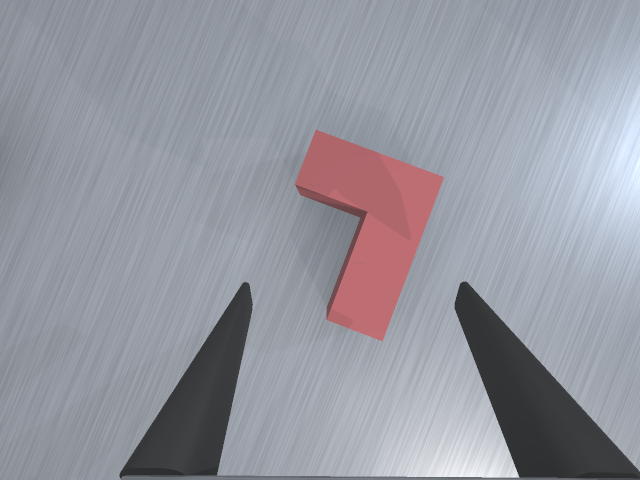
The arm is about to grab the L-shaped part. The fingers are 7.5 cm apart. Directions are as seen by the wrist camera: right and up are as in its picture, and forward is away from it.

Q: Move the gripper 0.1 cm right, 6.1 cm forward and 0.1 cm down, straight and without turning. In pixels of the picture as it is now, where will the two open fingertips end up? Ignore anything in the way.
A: [275, 279] and [414, 278]

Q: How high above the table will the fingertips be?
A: -0.5 cm

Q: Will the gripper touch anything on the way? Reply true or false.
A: true
